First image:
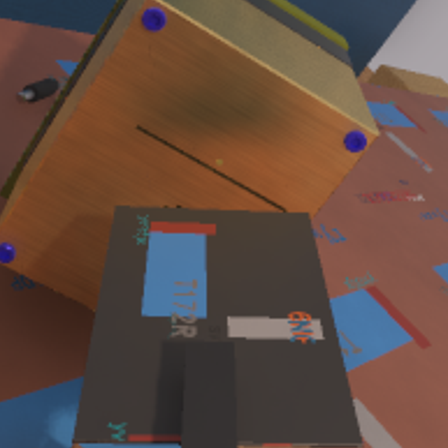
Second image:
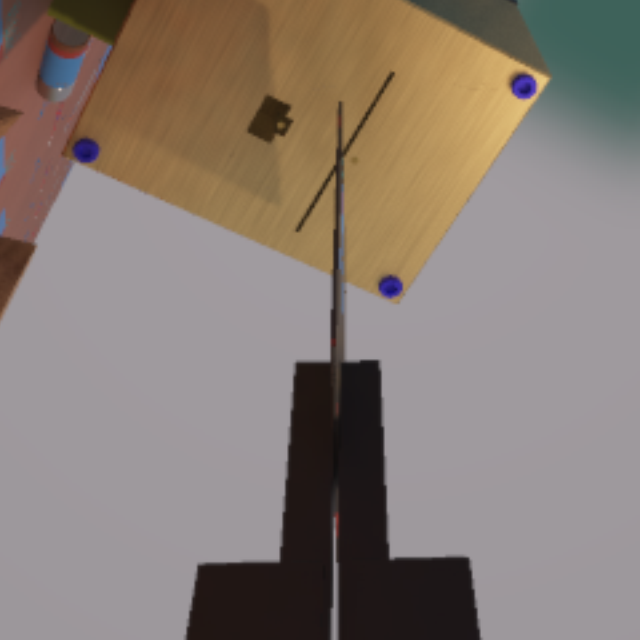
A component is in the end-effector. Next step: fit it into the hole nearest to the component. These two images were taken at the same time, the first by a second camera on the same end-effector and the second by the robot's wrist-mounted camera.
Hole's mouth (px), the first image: x=213, y=170
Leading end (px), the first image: x=212, y=210
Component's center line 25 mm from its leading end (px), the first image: x=214, y=260
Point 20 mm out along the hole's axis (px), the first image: x=213, y=202
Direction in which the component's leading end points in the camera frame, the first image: [-0.05, -0.42, 0.91]
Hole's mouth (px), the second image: x=343, y=154
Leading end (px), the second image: x=342, y=200
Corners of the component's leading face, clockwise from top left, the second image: x=338, y=105, x=342, y=105, x=345, y=286, x=342, y=287
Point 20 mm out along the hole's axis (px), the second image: x=342, y=192
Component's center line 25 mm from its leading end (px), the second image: x=341, y=260
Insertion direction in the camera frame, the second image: [-0.03, -0.41, 0.91]
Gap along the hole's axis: 24.3 mm
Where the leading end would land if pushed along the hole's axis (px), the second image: x=342, y=154
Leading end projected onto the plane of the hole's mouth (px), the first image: x=213, y=170
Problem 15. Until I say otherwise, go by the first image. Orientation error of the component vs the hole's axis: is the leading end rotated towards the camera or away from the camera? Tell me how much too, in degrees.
0°
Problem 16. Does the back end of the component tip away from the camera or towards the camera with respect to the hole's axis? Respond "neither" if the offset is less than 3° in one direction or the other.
neither
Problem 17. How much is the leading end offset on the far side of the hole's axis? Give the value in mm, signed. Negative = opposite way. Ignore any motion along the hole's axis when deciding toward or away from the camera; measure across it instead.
0.1
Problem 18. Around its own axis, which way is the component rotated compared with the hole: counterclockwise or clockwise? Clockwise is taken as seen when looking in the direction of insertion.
Counterclockwise
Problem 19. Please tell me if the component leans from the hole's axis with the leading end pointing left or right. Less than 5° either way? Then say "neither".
neither
